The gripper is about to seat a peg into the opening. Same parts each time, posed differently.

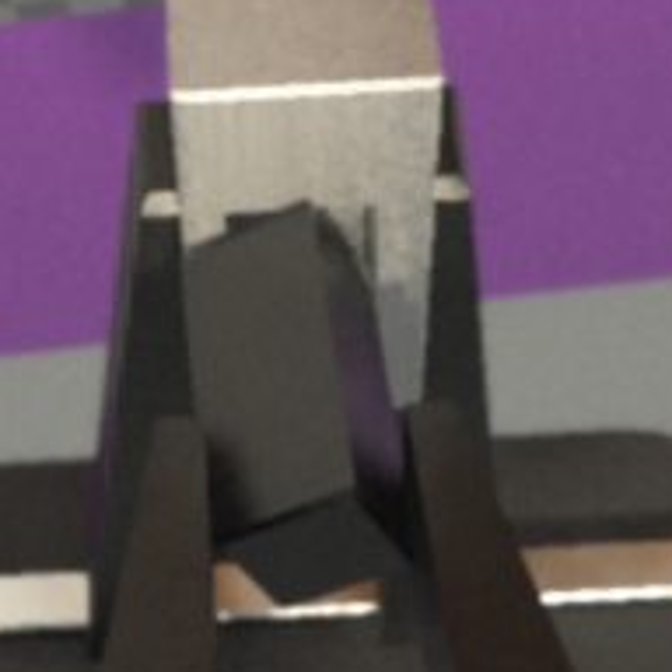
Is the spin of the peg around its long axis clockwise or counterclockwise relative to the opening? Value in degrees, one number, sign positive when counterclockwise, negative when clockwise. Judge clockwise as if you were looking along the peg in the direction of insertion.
+26
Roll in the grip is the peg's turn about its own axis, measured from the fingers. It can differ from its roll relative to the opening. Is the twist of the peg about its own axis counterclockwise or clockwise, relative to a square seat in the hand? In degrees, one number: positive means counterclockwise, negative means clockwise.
+26
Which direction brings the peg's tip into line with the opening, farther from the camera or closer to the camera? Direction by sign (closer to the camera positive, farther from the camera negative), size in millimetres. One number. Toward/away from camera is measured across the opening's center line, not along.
-0.6
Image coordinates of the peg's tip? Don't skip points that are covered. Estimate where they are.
(276, 269)
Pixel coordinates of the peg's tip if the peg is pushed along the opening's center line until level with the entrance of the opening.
(276, 259)
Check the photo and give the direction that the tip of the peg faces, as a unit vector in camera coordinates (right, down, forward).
[-0.09, -0.80, 0.59]

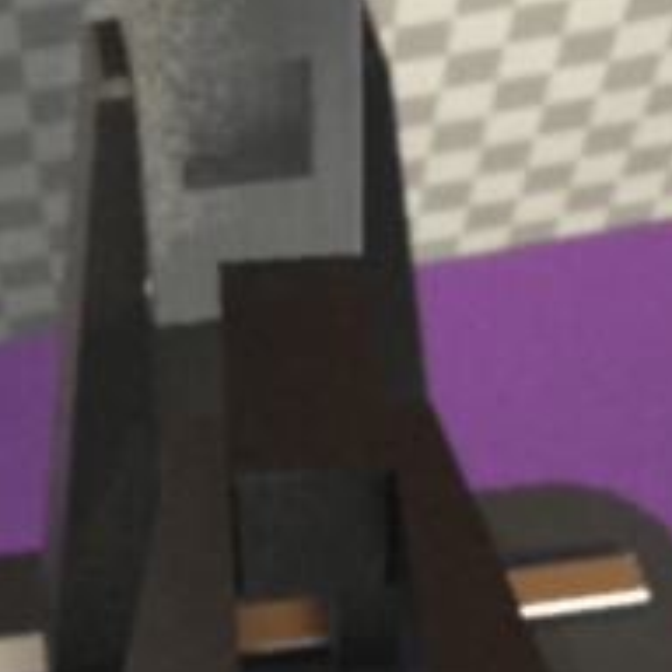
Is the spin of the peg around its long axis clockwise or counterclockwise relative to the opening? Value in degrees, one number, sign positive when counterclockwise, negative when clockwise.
0
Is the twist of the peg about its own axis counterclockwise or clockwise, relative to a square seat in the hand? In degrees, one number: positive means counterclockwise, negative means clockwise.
0
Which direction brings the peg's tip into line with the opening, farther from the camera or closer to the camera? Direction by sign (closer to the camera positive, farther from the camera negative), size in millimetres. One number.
+6.3
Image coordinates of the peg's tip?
(290, 311)
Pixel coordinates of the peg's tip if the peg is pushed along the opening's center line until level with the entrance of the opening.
(248, 175)
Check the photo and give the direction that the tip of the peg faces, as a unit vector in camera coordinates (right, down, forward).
[-0.03, -0.64, 0.77]

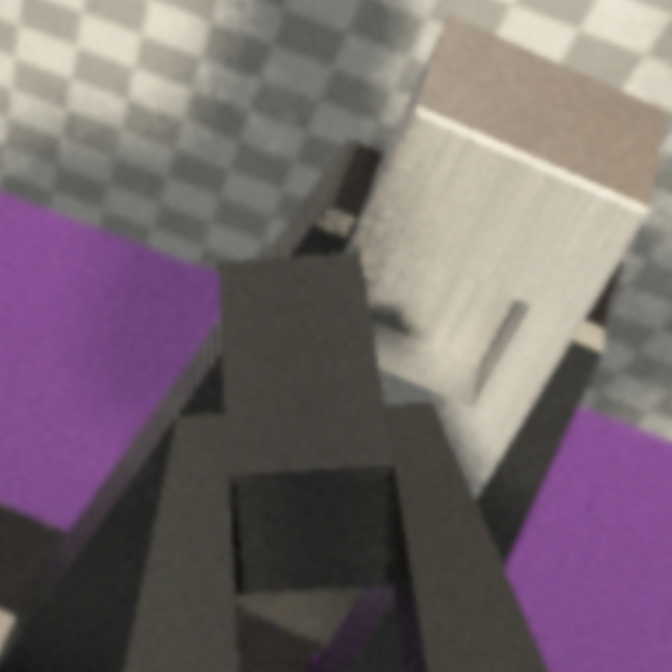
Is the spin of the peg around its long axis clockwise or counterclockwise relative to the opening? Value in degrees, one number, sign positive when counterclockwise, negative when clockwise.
+22
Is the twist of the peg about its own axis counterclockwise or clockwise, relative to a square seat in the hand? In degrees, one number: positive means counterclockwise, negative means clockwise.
0
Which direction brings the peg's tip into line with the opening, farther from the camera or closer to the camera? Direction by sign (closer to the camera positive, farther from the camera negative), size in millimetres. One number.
-0.6
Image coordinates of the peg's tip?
(290, 311)
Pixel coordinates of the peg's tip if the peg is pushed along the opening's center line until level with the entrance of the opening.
(302, 280)
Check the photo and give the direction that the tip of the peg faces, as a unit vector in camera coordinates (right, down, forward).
[-0.03, -0.64, 0.77]

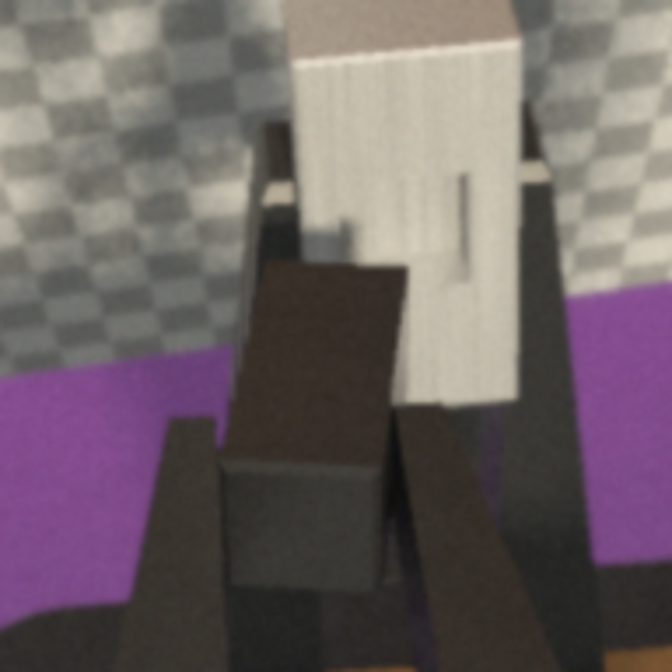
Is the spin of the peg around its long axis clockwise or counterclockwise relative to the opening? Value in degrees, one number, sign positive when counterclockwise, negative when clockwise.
-2
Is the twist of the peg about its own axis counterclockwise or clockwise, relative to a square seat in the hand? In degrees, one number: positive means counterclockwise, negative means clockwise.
0
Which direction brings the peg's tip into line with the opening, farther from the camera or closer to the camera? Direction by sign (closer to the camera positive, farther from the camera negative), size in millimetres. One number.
-7.7
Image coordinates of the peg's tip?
(339, 318)
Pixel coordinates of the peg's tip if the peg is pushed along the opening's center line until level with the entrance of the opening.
(322, 191)
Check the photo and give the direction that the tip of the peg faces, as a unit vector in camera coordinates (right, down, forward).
[0.15, -0.61, 0.78]

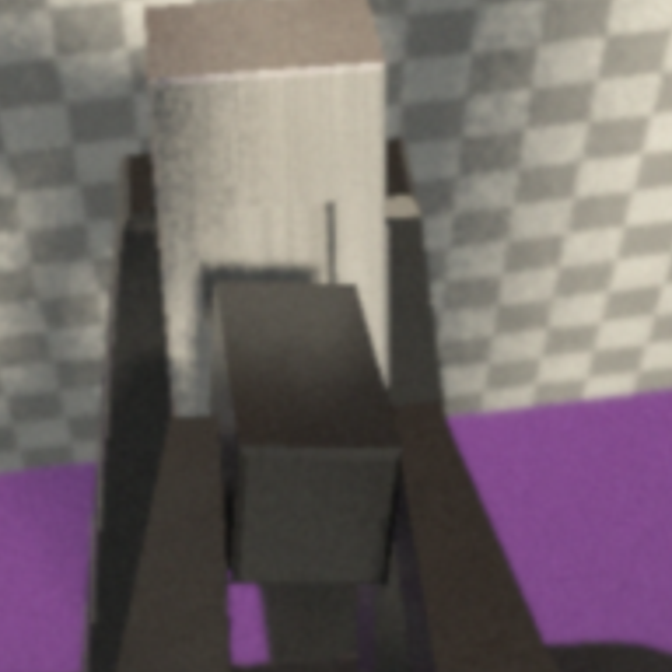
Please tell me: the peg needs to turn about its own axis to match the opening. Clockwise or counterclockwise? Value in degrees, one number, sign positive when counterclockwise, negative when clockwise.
+6
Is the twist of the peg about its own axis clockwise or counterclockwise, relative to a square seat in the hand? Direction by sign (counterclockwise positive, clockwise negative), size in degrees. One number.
-6
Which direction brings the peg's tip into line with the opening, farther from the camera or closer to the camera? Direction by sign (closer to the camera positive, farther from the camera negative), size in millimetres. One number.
-0.2
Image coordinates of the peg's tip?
(280, 342)
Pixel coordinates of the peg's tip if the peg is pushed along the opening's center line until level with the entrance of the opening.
(270, 264)
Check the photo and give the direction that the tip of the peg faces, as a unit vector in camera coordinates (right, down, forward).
[-0.06, -0.51, 0.86]

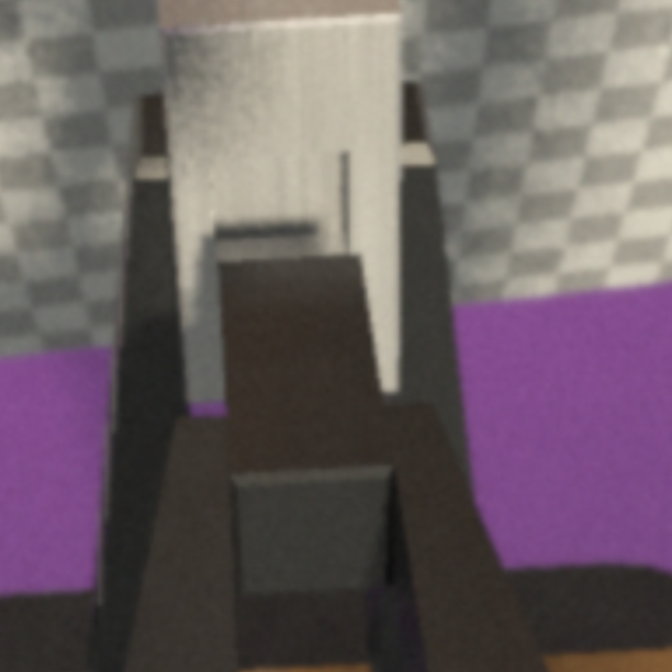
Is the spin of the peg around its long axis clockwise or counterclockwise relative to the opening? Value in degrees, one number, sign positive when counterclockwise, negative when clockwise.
0
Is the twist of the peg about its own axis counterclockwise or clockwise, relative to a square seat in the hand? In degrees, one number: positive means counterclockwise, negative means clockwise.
0
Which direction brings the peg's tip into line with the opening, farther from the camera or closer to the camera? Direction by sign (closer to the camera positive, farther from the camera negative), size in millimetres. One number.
0.0
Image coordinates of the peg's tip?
(290, 311)
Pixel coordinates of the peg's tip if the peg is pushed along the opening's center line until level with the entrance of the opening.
(281, 215)
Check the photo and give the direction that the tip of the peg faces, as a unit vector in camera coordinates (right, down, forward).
[-0.03, -0.64, 0.77]

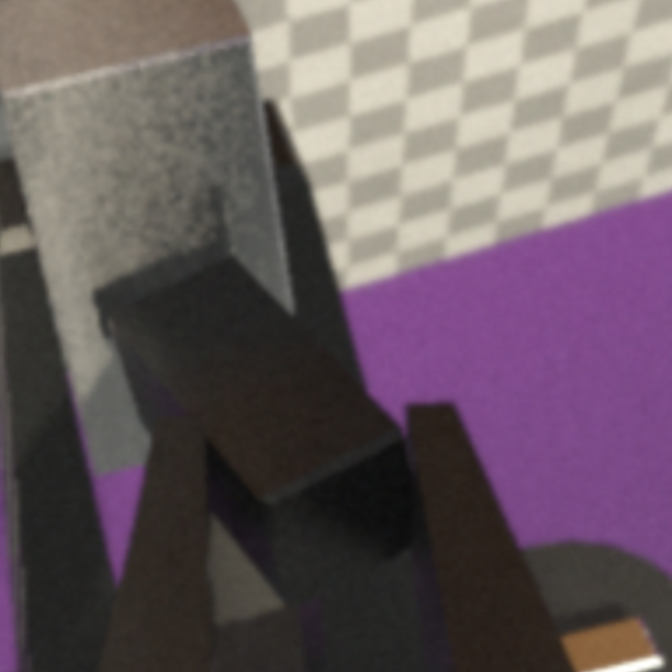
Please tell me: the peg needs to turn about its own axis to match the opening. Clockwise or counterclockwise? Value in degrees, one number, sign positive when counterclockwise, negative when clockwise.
-4
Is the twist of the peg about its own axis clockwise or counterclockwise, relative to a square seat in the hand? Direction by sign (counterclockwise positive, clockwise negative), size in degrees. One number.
+10
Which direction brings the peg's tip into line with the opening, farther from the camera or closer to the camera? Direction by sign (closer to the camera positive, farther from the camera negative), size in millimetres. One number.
+4.7
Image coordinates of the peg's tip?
(182, 336)
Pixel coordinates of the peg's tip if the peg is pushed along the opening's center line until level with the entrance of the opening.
(170, 300)
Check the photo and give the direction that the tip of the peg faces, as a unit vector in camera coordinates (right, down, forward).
[-0.44, -0.53, 0.73]
